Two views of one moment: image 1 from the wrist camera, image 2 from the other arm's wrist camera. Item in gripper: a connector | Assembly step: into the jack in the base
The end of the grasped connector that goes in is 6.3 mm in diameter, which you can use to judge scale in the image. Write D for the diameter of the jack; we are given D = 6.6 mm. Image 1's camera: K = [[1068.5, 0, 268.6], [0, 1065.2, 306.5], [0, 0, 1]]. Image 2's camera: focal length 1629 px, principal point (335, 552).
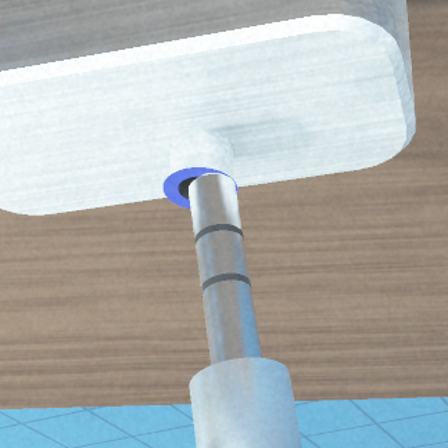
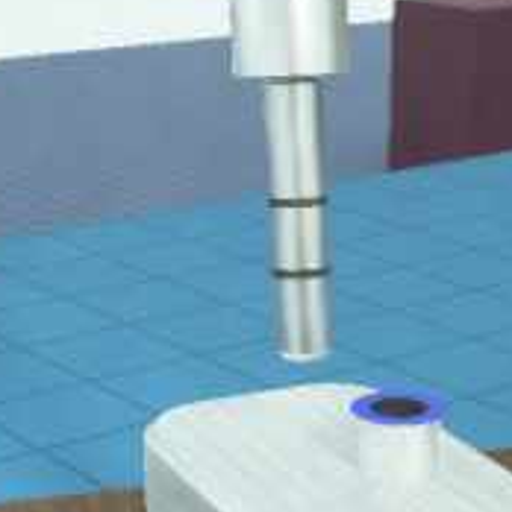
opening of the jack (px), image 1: (200, 189)
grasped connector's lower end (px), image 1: (210, 182)
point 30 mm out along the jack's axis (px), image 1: (193, 375)
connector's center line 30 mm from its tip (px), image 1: (239, 380)
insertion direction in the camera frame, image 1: [0.00, -0.88, 0.47]
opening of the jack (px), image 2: (399, 408)
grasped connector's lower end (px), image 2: (305, 356)
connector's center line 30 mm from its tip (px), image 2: (292, 74)
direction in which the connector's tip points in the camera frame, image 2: [0.04, 0.95, 0.30]
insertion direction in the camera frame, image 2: [-0.01, 0.90, 0.43]
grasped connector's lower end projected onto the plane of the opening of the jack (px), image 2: (305, 407)
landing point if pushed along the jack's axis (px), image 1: (212, 147)

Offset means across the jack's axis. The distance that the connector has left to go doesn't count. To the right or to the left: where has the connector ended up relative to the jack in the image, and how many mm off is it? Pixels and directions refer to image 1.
To the right, 1 mm

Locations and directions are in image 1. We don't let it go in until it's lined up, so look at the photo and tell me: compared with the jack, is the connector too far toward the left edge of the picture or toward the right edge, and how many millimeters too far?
Toward the right edge, 1 mm

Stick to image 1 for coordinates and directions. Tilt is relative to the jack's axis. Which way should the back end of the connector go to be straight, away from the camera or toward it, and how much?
Away from the camera, 2 degrees.

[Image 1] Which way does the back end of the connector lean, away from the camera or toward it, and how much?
Toward the camera, 2 degrees.

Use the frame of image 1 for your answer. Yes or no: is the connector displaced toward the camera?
Yes

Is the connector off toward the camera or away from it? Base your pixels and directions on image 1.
toward

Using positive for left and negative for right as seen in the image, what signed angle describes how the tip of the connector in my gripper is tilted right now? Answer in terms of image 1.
8°
